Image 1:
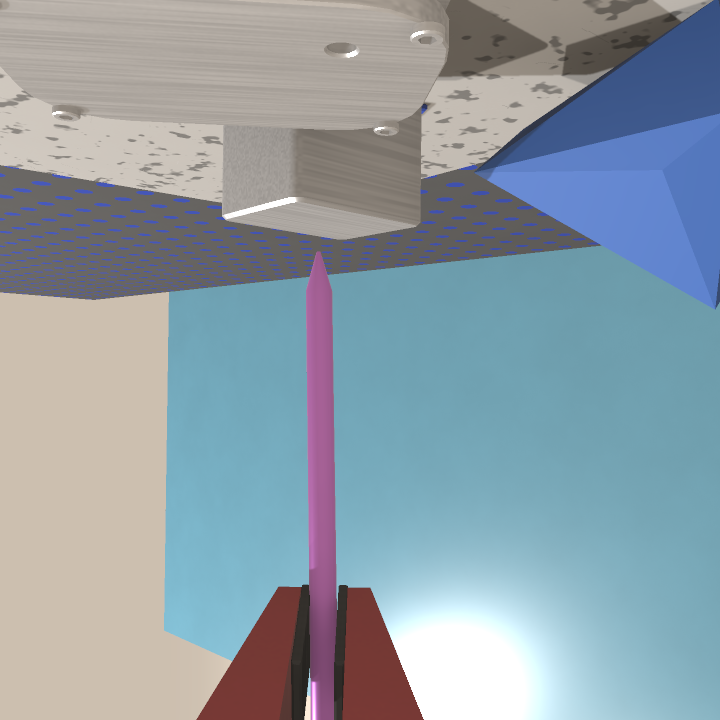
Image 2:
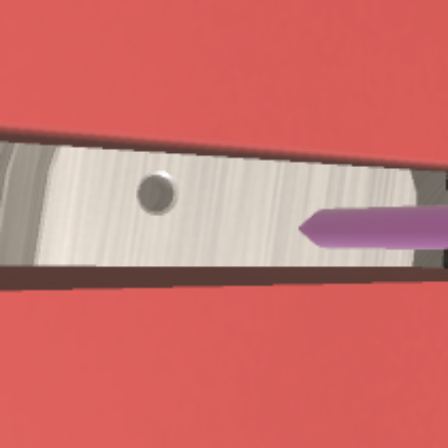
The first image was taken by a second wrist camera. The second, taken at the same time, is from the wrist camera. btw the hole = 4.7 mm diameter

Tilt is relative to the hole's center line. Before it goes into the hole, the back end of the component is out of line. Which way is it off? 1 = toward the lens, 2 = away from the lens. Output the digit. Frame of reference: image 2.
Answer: 1
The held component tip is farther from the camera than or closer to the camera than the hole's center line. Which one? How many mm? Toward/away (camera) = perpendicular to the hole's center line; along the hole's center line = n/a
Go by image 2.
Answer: 3 mm farther
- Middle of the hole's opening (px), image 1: [341, 50]
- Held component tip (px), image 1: [318, 251]
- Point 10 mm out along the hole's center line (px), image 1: [341, 113]
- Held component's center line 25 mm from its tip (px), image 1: [320, 405]
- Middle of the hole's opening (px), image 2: [157, 193]
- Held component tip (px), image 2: [301, 228]
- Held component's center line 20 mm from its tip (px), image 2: [383, 228]
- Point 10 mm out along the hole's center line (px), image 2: [192, 194]
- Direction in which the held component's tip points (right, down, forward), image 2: [-0.54, 0.05, 0.84]
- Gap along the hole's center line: 32 mm
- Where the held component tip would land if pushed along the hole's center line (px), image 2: [180, 221]
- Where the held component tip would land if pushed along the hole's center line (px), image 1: [320, 58]
